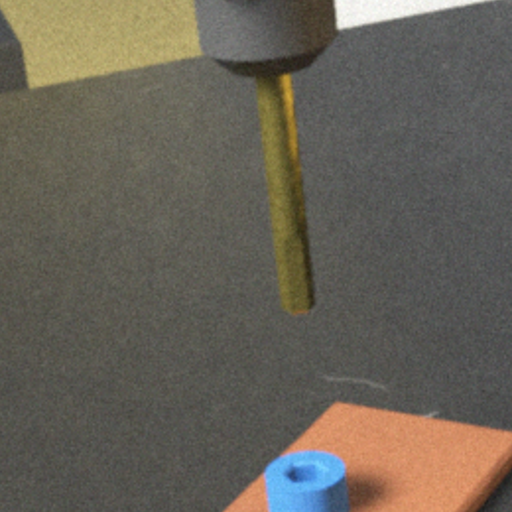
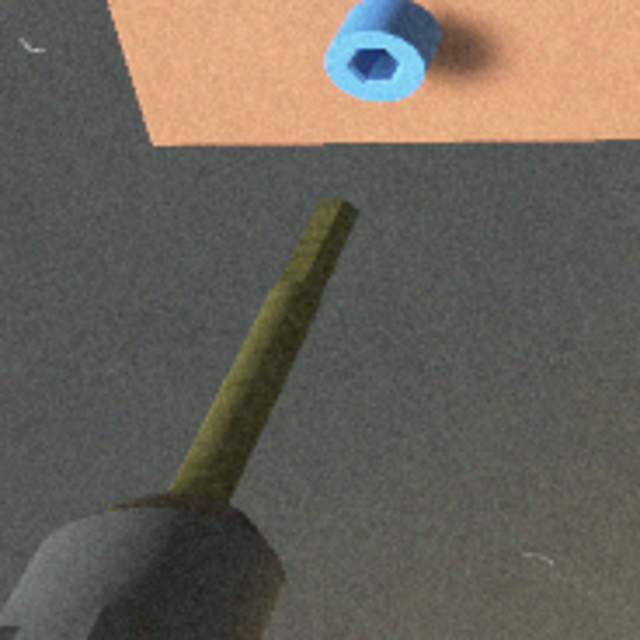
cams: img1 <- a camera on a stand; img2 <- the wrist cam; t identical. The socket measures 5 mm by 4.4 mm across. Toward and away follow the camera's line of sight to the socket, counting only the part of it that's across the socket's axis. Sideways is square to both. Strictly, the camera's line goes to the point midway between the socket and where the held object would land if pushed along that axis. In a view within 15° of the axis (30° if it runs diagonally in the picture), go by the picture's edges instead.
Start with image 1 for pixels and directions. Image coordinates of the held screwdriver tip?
(298, 307)

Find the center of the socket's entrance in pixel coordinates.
(304, 471)

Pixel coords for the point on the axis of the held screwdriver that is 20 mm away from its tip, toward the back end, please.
(281, 155)

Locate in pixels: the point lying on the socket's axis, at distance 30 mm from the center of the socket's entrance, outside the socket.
(280, 255)

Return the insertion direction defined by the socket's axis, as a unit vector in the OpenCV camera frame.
[0.13, 0.90, 0.41]

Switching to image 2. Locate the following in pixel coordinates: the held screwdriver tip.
(337, 211)

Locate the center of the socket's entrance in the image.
(375, 66)

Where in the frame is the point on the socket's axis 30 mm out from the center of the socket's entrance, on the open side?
(260, 288)

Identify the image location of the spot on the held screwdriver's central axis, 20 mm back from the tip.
(247, 397)

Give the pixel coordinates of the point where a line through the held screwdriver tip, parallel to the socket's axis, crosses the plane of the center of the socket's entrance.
(408, 64)

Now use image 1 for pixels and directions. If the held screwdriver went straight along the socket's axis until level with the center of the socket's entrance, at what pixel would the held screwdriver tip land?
(315, 457)

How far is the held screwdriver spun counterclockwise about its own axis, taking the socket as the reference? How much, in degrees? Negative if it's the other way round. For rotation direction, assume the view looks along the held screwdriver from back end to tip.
5

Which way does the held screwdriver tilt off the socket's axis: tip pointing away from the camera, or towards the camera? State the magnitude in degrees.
0 degrees

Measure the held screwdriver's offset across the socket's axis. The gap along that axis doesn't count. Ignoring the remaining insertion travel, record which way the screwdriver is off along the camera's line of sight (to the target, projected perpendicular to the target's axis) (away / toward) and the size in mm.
Away, 3.2 mm

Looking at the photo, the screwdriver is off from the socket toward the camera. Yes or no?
No
